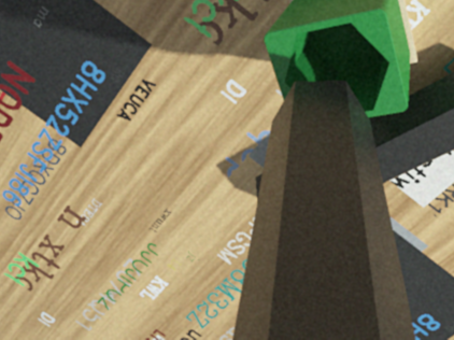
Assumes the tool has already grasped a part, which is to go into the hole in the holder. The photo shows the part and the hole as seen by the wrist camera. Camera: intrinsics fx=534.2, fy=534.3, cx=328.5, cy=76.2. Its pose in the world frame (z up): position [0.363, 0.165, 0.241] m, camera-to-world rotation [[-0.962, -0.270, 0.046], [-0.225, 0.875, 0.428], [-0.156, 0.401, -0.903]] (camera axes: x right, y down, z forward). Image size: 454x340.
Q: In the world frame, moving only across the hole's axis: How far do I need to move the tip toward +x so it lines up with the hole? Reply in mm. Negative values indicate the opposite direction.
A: -0.3

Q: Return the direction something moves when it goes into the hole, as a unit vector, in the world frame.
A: [0.00, 0.00, -1.00]

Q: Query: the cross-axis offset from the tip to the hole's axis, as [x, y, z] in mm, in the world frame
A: [-0.3, -12.6, 0.0]

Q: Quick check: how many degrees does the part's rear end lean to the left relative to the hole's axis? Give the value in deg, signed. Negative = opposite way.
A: -8.7

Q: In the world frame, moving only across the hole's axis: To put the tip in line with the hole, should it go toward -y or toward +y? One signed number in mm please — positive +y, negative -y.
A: -12.6

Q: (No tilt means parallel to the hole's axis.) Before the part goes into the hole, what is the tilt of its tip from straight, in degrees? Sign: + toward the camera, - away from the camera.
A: -5.9°

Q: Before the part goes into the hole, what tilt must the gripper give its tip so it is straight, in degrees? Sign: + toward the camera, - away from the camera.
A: +5.9°

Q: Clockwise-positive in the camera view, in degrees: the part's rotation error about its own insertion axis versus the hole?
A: 14.6°

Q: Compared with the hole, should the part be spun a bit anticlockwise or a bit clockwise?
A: anticlockwise

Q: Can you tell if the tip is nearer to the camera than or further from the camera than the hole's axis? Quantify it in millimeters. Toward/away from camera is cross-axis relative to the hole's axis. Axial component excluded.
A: 12.6 mm further

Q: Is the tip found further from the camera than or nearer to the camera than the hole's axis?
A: Further
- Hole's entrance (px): [335, 72]
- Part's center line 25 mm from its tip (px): [321, 159]
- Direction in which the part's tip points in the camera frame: [-0.02, -0.36, 0.93]
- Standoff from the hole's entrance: 11.2 mm
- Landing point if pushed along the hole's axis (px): [326, 104]
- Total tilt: 10.5°
